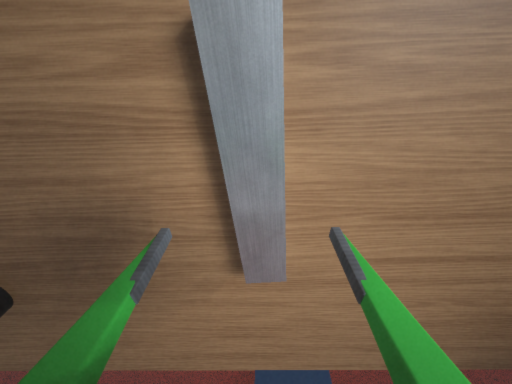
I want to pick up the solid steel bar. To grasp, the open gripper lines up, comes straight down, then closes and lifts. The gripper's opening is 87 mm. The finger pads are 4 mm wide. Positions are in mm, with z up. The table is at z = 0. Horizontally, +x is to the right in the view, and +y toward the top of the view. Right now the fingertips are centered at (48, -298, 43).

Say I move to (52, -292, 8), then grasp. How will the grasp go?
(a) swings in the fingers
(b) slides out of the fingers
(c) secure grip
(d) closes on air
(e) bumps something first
c
